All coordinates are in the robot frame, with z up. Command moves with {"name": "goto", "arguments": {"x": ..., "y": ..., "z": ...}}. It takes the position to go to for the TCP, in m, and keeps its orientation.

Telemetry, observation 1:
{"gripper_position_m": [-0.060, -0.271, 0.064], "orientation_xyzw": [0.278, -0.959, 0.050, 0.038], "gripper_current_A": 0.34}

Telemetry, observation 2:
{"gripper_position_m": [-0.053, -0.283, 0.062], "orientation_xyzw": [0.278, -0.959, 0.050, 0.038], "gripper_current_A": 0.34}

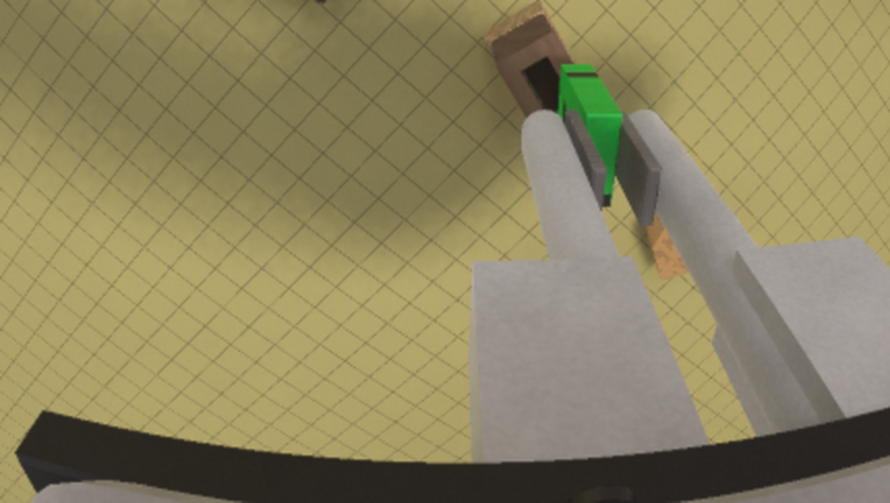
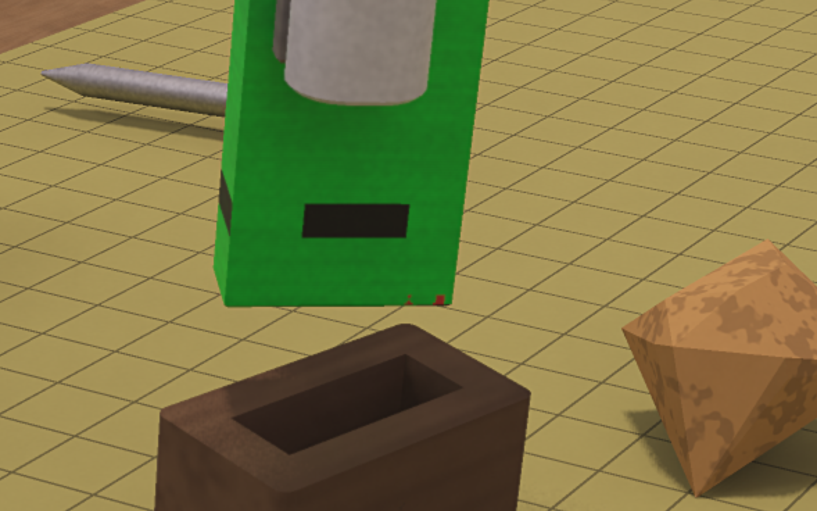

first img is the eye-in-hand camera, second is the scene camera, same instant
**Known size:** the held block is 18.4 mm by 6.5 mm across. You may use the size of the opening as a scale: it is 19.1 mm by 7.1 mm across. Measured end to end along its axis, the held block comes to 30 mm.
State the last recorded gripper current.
0.34 A
